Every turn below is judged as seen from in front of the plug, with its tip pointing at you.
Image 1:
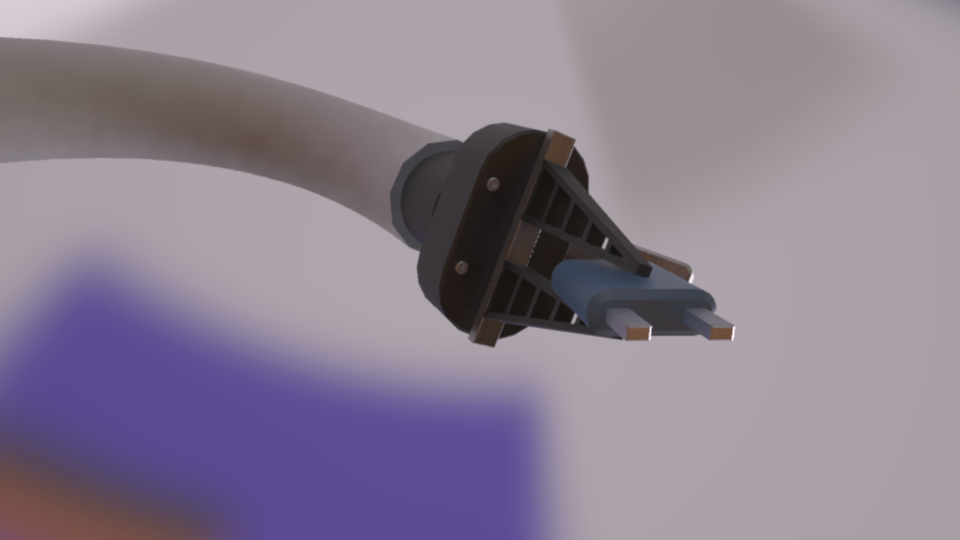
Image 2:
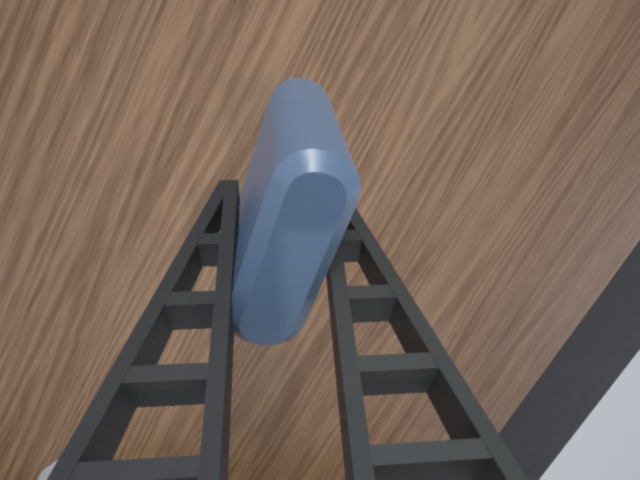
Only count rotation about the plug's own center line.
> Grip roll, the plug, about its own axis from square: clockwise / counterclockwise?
Counterclockwise
